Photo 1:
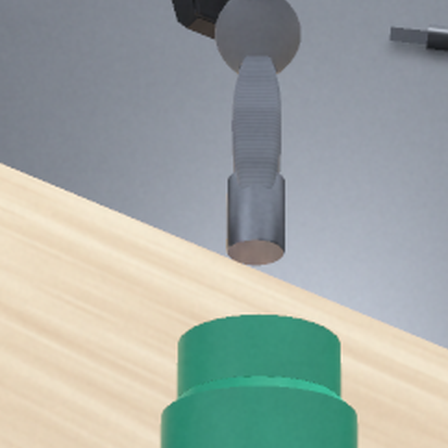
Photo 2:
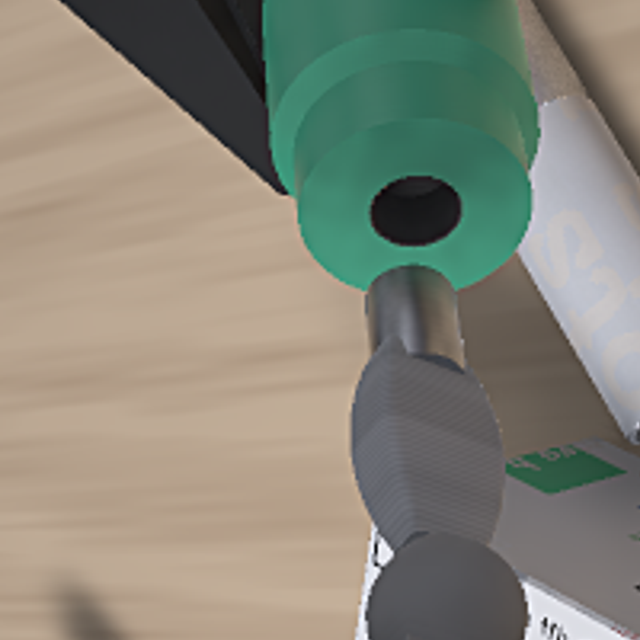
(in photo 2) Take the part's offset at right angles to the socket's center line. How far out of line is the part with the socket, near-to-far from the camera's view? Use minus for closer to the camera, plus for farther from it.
-1.3 mm

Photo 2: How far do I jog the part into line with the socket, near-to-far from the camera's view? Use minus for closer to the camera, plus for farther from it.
+1.3 mm

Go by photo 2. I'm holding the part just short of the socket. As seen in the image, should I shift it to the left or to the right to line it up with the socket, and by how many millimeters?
To the right, 1.2 mm
